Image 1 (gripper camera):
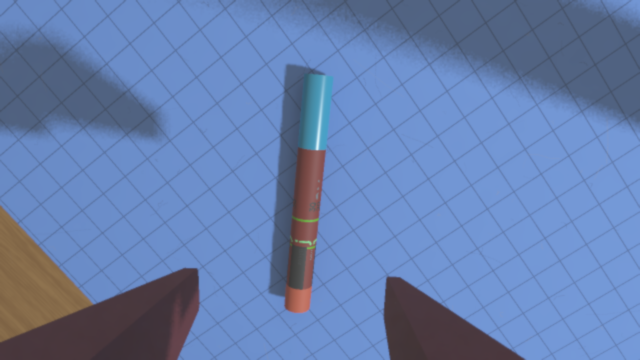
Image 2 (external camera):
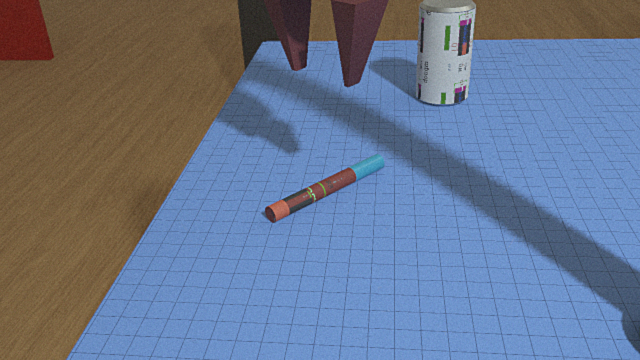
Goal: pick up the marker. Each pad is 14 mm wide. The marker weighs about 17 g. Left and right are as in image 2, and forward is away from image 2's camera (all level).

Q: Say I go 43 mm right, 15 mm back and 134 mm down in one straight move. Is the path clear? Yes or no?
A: No
